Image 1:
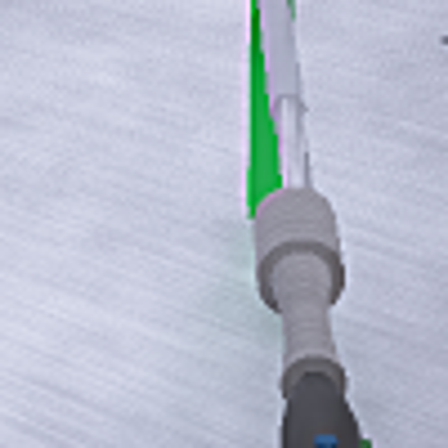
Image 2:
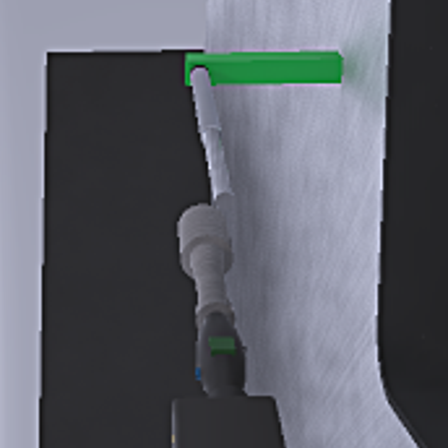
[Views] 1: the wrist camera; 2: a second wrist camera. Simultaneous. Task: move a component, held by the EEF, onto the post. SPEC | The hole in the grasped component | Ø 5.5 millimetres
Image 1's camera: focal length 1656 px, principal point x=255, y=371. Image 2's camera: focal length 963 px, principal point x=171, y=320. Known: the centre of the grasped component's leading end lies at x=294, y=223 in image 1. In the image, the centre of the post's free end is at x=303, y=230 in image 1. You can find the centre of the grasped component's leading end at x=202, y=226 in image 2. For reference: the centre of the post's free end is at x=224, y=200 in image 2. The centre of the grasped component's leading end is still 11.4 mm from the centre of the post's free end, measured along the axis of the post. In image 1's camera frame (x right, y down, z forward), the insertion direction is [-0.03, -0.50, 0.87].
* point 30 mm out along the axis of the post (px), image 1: x=315, y=318
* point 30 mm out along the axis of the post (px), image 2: x=233, y=249
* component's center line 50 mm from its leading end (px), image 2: x=216, y=322
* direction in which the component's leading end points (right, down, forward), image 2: [-0.03, -0.50, 0.87]
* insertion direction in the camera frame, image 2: [-0.03, -0.50, 0.87]
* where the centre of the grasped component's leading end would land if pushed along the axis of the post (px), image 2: x=200, y=209
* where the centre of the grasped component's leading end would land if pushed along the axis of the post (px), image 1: x=290, y=193

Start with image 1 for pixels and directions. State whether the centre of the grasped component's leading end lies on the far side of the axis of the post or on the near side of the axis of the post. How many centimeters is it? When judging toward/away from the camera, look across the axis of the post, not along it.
near side, 0.7 cm

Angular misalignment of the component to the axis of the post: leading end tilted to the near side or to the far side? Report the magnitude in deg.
0°
